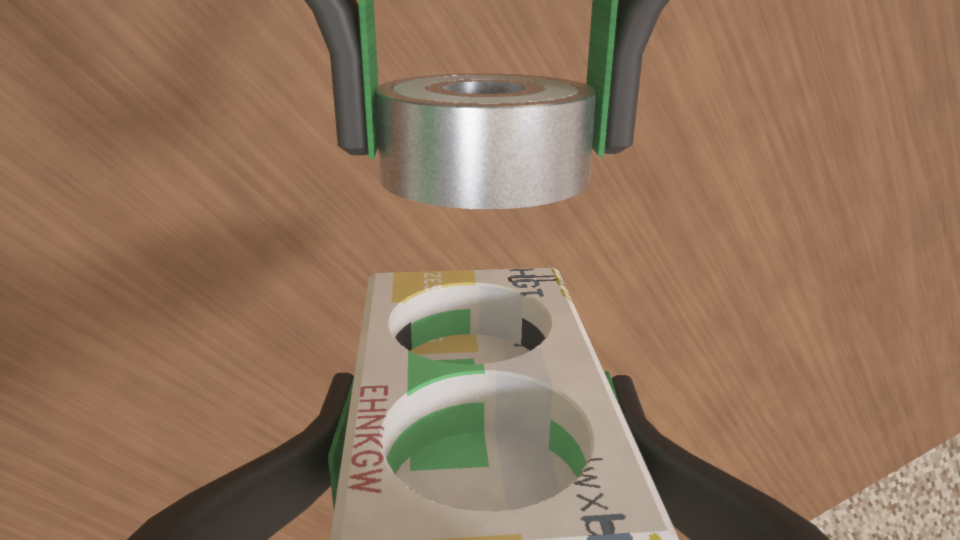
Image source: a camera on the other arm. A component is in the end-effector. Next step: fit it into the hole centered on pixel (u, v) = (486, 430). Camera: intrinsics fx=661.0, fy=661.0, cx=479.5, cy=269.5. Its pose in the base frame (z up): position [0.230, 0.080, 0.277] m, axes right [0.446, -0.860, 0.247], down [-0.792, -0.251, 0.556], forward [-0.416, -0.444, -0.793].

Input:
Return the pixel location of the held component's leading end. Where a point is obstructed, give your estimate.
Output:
(484, 176)
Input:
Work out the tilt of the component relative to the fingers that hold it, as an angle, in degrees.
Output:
2°
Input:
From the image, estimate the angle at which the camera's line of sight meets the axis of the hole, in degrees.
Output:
51°
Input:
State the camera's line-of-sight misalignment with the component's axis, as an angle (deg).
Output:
74°
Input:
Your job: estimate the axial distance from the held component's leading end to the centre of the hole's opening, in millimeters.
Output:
46.3 mm
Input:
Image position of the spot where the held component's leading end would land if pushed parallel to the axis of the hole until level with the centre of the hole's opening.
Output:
(482, 373)
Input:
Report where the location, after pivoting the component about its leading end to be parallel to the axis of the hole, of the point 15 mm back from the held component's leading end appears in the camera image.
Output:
(485, 98)
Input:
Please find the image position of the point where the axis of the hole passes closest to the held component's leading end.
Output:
(489, 212)
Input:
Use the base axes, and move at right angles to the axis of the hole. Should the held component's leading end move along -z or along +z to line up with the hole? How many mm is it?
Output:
+z, 19.4 mm
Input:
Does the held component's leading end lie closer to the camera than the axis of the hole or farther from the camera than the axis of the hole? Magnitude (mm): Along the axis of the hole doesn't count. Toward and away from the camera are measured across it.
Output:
farther, 20.1 mm
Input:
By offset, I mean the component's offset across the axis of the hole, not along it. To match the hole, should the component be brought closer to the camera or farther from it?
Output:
Closer
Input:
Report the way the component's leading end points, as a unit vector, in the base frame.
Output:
[-0.90, -0.40, 0.19]
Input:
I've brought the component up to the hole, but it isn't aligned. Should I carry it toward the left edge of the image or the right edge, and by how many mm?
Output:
The right edge, 1.0 mm
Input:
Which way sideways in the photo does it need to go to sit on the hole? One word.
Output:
right
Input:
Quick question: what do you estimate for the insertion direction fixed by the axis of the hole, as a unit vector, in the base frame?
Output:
[-0.90, -0.41, 0.16]
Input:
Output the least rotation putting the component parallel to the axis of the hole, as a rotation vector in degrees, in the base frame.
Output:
[1, -2, 0]
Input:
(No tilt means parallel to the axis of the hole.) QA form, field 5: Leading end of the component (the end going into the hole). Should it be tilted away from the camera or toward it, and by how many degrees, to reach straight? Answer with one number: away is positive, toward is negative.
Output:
2°
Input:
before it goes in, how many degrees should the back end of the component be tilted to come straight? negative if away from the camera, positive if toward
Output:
+2°
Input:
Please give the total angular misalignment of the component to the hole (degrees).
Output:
2°
